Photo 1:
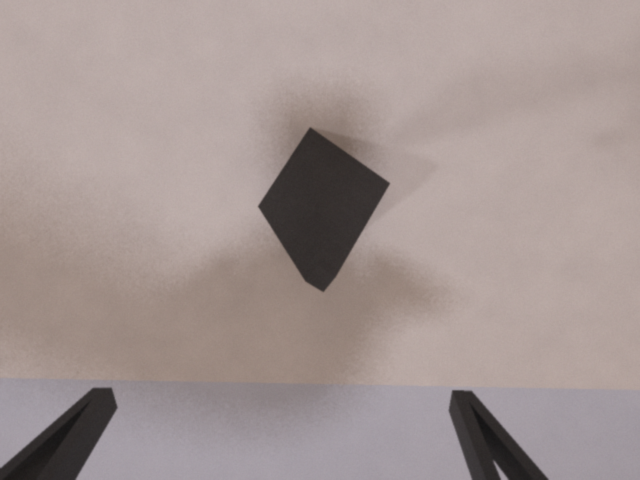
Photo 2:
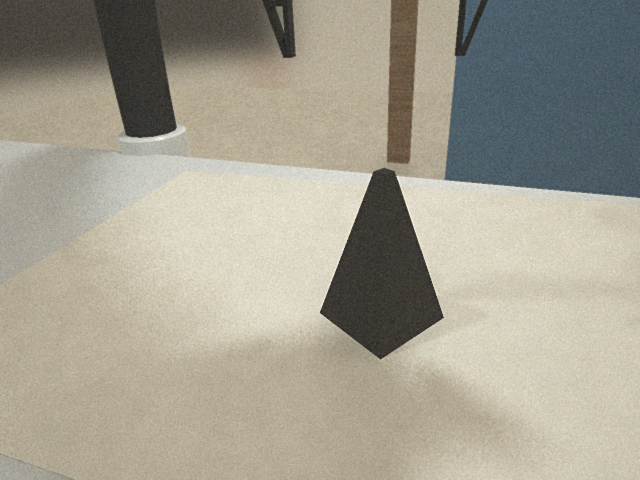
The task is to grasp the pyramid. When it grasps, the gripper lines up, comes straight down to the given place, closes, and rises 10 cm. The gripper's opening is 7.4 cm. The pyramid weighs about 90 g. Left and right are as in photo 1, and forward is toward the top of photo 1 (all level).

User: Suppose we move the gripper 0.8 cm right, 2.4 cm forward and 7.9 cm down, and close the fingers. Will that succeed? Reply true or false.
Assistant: false

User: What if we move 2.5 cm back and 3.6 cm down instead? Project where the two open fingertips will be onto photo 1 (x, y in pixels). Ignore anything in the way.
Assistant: (183, 368) and (409, 370)

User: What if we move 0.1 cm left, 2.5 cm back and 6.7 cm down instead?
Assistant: (207, 314) and (392, 315)

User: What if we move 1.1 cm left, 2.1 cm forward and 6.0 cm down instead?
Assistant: (153, 211) and (374, 211)
